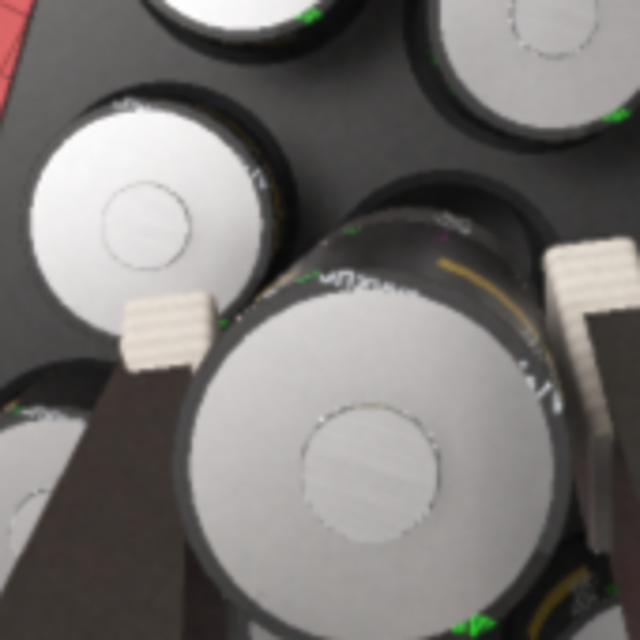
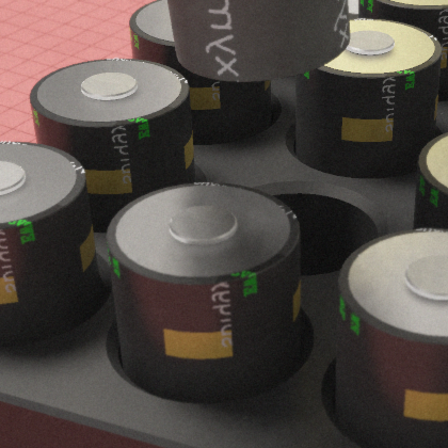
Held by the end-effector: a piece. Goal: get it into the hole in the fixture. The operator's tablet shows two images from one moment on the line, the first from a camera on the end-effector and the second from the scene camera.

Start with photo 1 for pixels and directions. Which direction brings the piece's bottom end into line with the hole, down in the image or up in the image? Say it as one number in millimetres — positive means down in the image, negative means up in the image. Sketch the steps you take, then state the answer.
Tip at (411, 342), hole at (445, 298)
Gap along the axis ≈ 39.3 mm
Pushed straight in, it lands at (402, 300)
Its miss has a component of 1.6 px down in the image
Scale that way ≈ 6.73 px/mm
Offset = 1.6 / 6.73 = 0.2 mm
Final answer: -0.2
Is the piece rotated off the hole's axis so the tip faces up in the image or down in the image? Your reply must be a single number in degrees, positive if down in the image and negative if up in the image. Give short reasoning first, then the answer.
Tip at (411, 342)
50 mm back along its center line: (380, 438)
If it were straight, that would be at (431, 432)
The difference has a component of 6.6 px down in the image
At about 11.07 px/mm, that's 6.6 / 11.07 = 0.6 mm
Its rear end leans asin(0.6 / 50) = 1° that way, so its tip points up in the image
Final answer: -1
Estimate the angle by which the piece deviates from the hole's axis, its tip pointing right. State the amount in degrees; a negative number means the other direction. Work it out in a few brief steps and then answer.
Tip at (411, 342)
50 mm back along its center line: (380, 438)
If it were straight, that would be at (431, 432)
The difference has a component of 50.6 px left
At about 11.27 px/mm, that's 50.6 / 11.27 = 4.5 mm
Its rear end leans asin(4.5 / 50) = 5° that way, so its tip points right
Final answer: 5
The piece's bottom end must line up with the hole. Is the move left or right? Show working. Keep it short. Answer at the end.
Tip at (411, 342), hole at (445, 298)
Gap along the axis ≈ 39.3 mm
Pushed straight in, it lands at (402, 300)
Its miss has a component of 42.8 px left
Scale that way ≈ 6.78 px/mm
Offset = 42.8 / 6.78 = 6.3 mm
Final answer: Right
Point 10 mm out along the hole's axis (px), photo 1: (449, 307)
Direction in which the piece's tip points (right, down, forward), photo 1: [0.05, -0.12, 0.99]
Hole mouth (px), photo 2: (297, 225)
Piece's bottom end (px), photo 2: (263, 45)
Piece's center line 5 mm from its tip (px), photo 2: (260, 19)
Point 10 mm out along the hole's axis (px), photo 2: (297, 183)
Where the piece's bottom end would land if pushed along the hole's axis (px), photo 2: (267, 224)
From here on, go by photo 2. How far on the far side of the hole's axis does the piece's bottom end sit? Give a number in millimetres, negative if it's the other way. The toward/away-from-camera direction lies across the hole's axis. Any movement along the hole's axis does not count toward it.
0.4
